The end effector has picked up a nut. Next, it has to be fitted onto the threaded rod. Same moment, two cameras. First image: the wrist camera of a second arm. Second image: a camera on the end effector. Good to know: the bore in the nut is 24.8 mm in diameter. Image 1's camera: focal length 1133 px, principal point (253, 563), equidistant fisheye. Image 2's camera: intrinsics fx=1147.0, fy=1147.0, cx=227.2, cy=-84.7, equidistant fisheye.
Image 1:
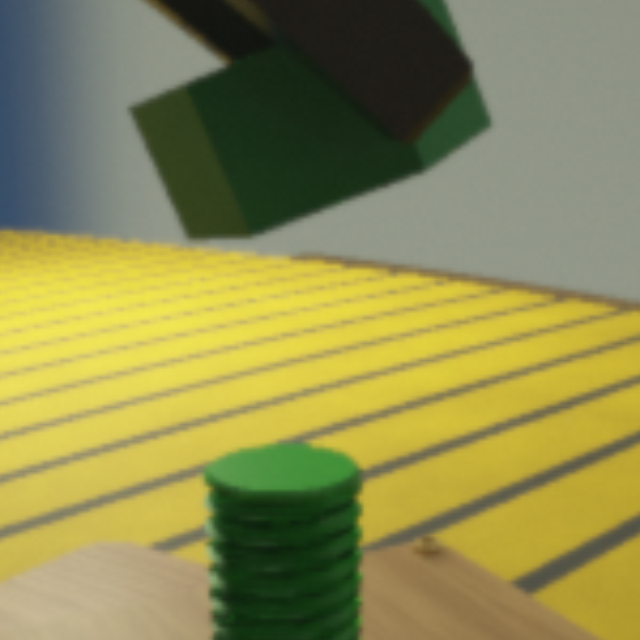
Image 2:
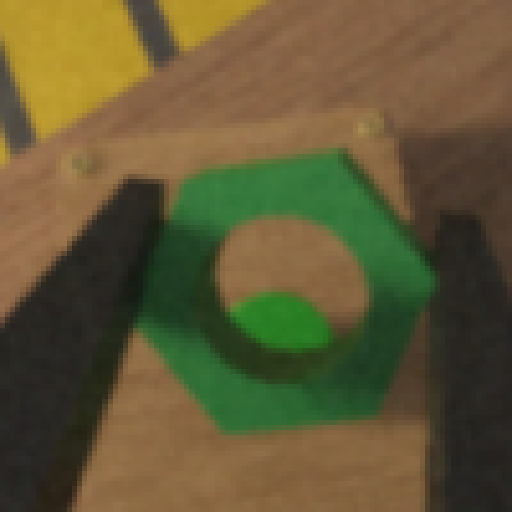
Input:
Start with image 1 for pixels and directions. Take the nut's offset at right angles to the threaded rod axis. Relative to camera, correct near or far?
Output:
Far

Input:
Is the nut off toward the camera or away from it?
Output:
toward

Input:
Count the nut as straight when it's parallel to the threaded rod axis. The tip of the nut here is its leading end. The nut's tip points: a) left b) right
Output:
b

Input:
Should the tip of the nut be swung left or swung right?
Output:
It should be swung left.

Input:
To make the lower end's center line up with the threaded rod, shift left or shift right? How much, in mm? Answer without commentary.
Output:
left, 8.6 mm

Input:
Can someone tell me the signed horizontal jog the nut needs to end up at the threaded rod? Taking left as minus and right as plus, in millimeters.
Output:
-8.6 mm

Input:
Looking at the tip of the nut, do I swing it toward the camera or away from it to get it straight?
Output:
Toward

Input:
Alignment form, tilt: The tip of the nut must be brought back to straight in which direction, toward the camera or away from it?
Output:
The tip must be brought back 3° toward the camera.
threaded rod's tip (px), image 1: (282, 465)
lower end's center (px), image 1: (339, 182)
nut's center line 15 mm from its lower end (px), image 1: (296, 80)
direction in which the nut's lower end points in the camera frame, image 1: [0.39, 0.83, 0.40]
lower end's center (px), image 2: (295, 275)
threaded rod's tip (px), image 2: (274, 348)
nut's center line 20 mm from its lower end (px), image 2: (280, 301)
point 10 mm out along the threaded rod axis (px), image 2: (272, 342)
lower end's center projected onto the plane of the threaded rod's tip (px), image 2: (301, 311)
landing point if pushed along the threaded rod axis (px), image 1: (342, 470)

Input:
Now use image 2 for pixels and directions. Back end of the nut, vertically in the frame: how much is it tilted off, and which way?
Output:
21°, down

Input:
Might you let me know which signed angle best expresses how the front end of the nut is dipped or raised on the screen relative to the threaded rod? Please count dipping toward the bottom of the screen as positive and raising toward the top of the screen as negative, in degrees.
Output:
-21°
